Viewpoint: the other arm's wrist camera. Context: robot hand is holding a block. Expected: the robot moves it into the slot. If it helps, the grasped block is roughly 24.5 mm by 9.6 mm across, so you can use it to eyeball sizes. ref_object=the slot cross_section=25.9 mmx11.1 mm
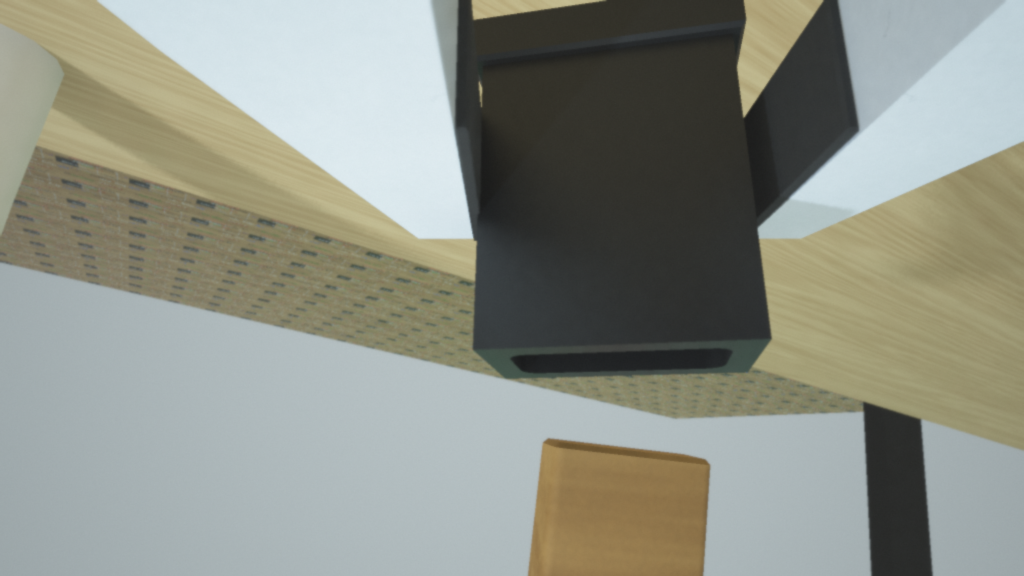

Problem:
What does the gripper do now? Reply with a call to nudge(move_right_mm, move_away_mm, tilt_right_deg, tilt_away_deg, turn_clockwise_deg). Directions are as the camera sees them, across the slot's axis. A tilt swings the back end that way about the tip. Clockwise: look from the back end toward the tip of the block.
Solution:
nudge(-0.4, -23.3, 8, -8, -23)
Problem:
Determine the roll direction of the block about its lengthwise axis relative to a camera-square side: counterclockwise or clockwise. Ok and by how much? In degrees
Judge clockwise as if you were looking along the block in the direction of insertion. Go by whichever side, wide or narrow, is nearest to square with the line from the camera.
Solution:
21° clockwise
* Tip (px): (625, 448)
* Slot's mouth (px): (618, 362)
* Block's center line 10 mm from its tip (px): (619, 516)
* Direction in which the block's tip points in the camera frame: [0.12, -0.98, 0.18]
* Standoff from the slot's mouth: 0.0083 m
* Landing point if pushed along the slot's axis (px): (622, 394)
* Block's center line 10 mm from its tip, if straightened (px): (628, 518)
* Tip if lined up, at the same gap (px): (621, 431)
